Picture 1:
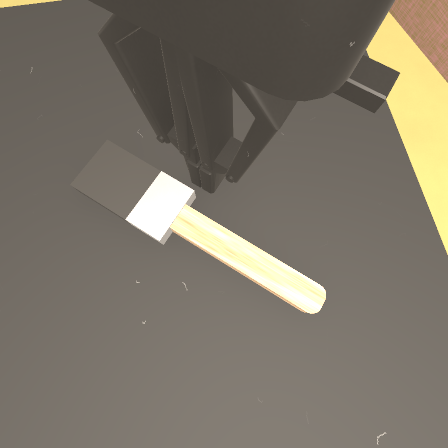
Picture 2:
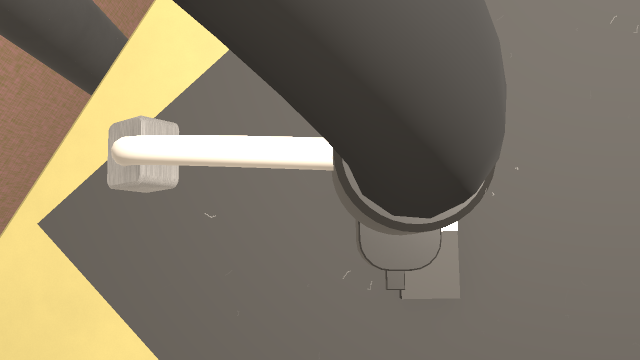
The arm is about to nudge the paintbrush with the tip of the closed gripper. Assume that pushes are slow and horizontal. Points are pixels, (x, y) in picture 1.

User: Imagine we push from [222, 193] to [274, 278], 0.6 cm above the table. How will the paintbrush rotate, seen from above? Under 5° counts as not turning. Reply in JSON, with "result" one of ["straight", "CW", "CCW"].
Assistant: {"result": "CW"}
